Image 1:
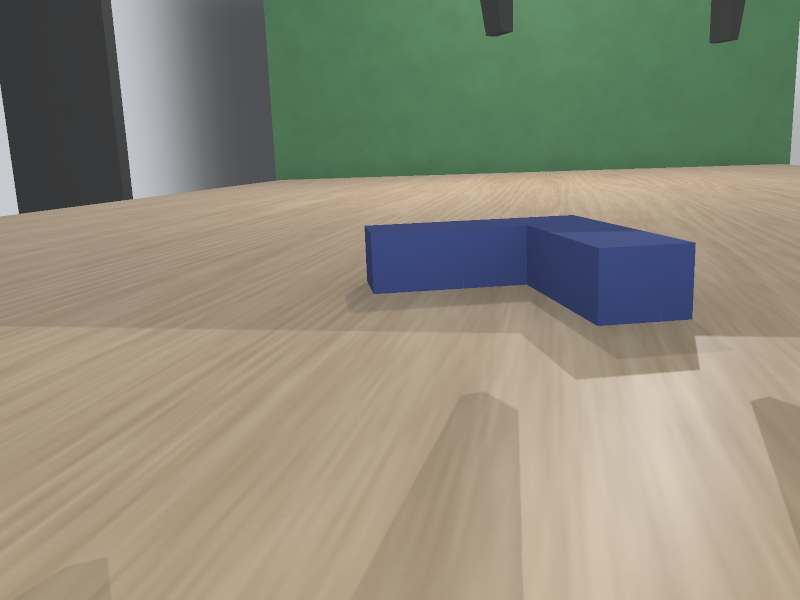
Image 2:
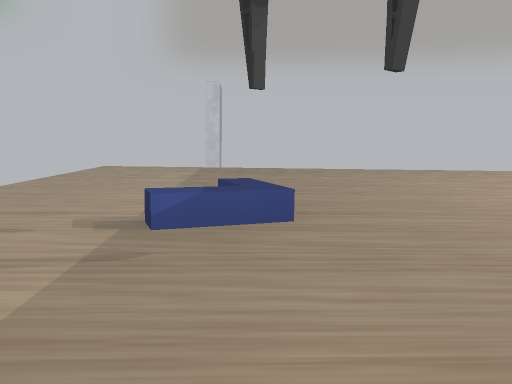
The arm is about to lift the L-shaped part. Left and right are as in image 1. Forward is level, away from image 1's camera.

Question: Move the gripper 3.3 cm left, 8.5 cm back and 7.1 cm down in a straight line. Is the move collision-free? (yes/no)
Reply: yes
